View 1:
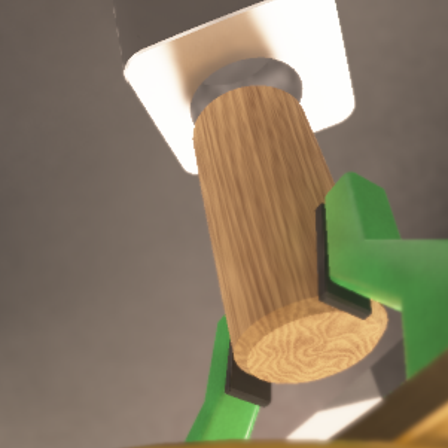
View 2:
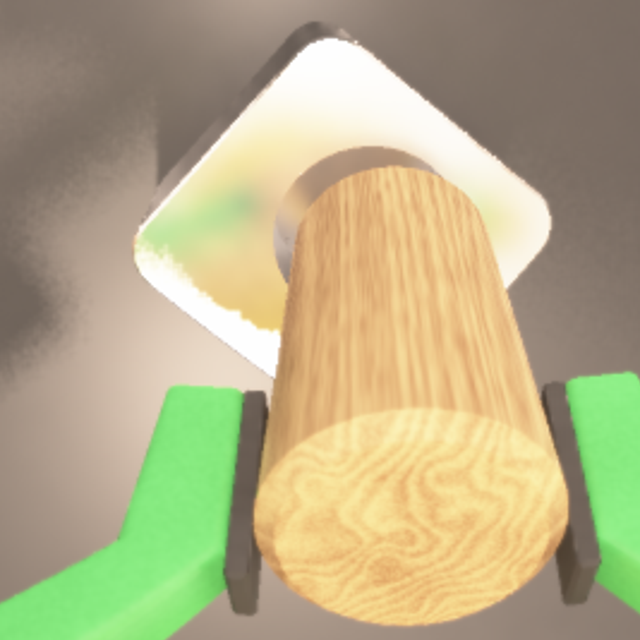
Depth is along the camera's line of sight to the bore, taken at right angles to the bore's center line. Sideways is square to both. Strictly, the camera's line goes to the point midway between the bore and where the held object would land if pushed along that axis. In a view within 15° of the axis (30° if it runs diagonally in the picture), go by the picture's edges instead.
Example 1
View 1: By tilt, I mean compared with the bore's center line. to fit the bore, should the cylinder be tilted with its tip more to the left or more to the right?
left
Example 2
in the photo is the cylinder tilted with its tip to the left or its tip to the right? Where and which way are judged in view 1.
right
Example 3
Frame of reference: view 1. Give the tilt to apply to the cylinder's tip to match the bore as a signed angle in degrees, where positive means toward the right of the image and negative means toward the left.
-2°
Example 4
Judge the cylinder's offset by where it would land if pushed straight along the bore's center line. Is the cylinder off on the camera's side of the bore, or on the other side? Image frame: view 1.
the other side
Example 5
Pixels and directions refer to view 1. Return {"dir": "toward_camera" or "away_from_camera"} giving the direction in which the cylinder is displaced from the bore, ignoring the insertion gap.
{"dir": "away_from_camera"}
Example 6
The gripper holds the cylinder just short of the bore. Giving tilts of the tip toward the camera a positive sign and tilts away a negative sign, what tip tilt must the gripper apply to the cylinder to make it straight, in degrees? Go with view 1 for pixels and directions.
+10°
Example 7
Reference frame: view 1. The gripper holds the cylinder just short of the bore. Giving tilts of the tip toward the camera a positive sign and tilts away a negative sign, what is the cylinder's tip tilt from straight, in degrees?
-10°
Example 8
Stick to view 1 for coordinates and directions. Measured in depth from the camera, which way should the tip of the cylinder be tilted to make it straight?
Toward the camera
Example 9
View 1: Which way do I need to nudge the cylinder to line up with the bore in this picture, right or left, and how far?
Right, 1.9 mm
